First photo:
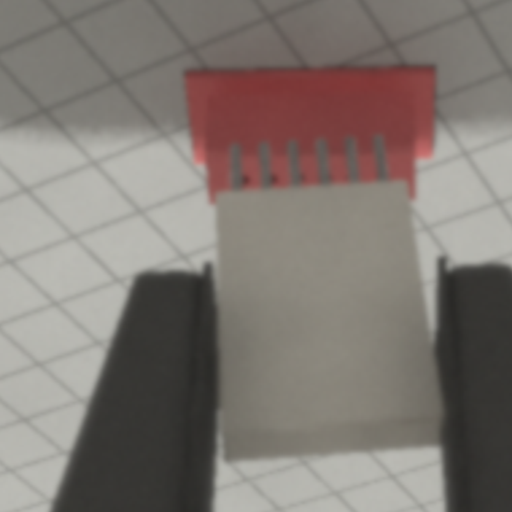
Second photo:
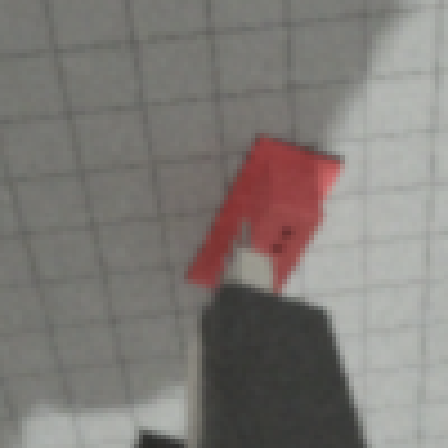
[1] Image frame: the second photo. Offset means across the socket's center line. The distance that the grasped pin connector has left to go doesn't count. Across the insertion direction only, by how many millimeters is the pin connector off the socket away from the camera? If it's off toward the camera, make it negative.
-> -1.7 mm
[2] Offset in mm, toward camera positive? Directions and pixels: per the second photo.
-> 1.7 mm
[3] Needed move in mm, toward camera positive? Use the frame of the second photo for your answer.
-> -1.7 mm
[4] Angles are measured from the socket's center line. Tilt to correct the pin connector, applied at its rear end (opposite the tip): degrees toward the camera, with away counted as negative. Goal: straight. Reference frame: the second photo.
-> -3.4°
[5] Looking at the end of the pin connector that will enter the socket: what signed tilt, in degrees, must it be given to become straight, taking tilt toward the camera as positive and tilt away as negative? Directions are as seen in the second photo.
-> 3.4°
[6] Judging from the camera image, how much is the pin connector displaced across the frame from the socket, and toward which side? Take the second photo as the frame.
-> 4.5 mm toward the left
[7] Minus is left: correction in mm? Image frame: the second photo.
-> 4.5 mm
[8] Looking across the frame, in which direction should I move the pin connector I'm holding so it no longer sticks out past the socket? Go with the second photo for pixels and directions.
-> To the right.
